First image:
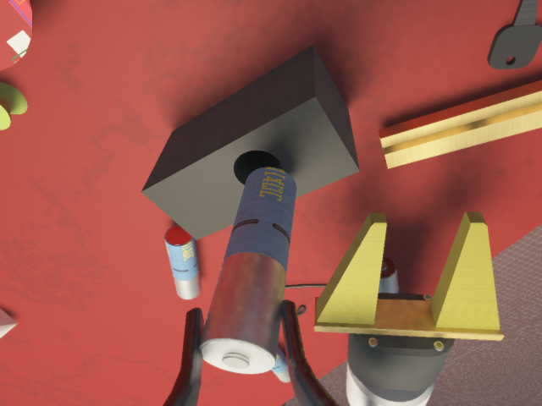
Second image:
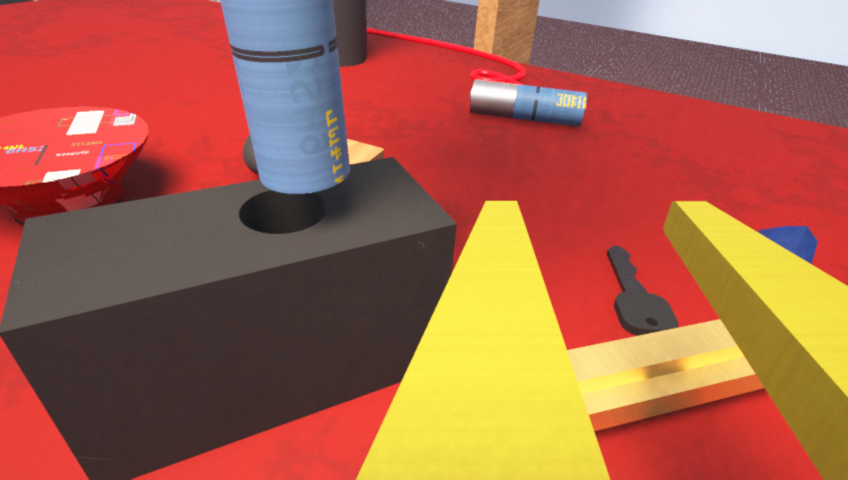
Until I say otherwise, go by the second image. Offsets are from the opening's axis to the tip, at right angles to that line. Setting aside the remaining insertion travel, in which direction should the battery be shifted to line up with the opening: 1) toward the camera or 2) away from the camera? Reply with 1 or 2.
2

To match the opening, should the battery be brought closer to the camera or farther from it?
Farther

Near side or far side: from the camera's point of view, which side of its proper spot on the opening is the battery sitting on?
Near side

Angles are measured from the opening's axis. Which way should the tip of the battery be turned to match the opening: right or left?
Left

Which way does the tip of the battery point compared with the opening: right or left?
Right

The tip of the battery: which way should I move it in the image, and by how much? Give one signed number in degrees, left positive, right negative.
3.4°

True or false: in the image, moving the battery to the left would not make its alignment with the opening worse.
True

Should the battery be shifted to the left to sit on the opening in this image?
Yes

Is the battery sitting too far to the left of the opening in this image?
No
